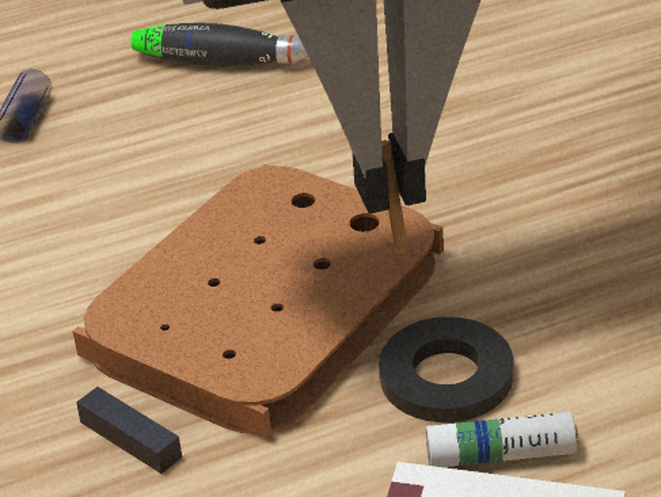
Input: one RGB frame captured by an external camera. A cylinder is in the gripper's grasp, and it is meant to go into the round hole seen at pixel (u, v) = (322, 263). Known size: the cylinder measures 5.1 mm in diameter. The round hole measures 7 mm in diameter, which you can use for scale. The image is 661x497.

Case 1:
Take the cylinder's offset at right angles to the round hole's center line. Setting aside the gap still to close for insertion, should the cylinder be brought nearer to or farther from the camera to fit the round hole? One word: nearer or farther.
farther
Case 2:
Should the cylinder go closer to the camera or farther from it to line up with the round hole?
Farther
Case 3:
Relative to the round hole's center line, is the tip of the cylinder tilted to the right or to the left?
right
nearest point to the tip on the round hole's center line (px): [320, 249]
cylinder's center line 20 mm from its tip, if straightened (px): [400, 209]
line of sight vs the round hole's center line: 51°
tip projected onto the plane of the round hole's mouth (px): [403, 265]
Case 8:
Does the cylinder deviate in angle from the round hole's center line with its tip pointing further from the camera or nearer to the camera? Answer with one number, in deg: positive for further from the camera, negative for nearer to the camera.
-10
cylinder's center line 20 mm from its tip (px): [394, 204]
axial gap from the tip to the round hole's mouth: 7 mm
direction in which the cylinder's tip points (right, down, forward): [0.14, 0.88, 0.45]
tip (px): [402, 251]
